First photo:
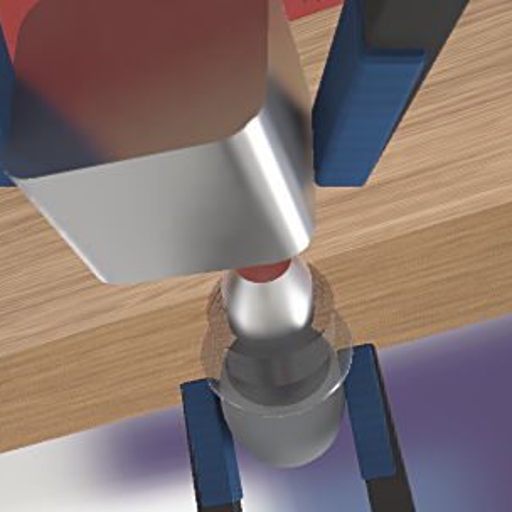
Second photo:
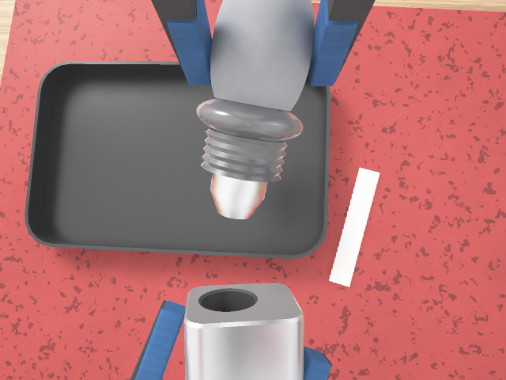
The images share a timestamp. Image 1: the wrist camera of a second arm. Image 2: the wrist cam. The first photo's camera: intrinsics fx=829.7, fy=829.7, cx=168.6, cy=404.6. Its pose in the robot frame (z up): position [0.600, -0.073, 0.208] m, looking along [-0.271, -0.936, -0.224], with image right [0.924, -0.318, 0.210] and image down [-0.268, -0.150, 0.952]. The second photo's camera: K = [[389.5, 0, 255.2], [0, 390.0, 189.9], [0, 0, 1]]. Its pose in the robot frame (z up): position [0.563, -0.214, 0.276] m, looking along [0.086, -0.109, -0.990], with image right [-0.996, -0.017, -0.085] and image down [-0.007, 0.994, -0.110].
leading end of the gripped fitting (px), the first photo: (262, 260)
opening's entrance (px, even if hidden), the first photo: (229, 174)
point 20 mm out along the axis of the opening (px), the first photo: (262, 242)
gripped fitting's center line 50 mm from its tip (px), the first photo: (282, 394)
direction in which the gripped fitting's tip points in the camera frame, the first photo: [-0.19, -0.49, -0.85]
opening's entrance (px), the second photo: (228, 299)
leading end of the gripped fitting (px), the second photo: (233, 213)
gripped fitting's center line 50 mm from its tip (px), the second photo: (261, 53)
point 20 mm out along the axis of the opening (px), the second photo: (227, 239)
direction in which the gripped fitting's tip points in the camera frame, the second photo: [-0.17, 0.96, 0.23]
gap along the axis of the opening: 0.028 m
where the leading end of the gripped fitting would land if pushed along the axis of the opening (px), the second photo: (234, 297)
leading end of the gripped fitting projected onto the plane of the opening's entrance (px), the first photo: (216, 169)
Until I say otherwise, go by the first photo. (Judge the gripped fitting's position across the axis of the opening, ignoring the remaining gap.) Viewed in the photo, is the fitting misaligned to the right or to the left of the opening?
Left
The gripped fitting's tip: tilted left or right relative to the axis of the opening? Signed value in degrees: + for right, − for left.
12
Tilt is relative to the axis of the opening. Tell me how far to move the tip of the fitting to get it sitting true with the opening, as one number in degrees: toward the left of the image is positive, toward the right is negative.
12°
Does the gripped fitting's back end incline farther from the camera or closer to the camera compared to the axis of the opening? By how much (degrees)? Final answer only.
closer, 4°
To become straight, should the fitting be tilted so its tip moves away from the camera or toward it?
It should be tilted so its tip moves toward the camera.
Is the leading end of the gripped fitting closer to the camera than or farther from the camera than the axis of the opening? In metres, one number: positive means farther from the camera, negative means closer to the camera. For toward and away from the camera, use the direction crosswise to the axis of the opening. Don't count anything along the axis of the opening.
0.002
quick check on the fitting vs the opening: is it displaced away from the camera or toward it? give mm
away from the camera, 2 mm
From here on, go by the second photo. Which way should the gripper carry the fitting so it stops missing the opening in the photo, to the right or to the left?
It should carry it to the left.
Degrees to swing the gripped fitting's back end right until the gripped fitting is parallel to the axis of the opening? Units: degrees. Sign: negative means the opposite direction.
-10
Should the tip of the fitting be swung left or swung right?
It should be swung right.
